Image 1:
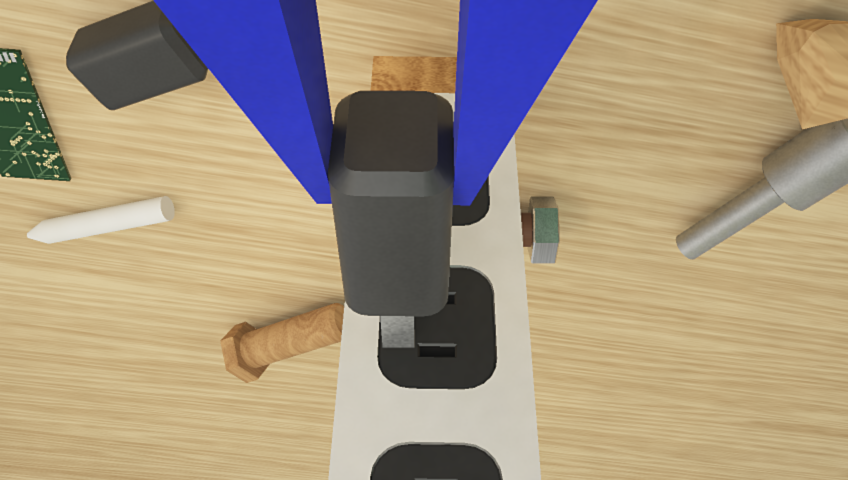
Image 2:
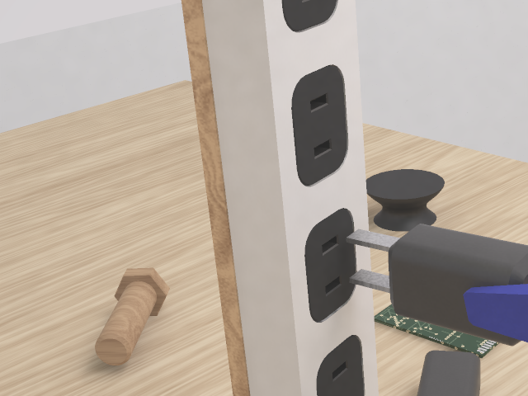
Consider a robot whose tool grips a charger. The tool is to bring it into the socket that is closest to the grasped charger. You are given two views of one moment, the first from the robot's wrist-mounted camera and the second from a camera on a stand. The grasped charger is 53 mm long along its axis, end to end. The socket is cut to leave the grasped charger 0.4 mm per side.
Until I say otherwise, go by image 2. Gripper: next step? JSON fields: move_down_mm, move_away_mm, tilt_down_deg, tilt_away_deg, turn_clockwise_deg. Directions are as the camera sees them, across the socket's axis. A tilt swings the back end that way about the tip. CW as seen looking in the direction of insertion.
{"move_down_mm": 4.1, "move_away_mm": -6.7, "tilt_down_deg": 0, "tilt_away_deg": 0, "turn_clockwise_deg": 0}
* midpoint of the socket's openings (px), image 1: (437, 323)
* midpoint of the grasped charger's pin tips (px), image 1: (399, 318)
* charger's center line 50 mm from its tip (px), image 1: (392, 145)
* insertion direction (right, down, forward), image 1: [0.00, 0.61, 0.79]
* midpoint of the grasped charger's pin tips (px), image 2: (352, 255)
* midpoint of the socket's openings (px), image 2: (332, 265)
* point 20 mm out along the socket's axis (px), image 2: (394, 280)
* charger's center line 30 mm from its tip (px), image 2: (448, 278)
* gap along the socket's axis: 0.0018 m
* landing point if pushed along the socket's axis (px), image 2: (347, 254)
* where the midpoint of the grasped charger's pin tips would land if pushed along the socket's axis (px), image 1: (399, 322)
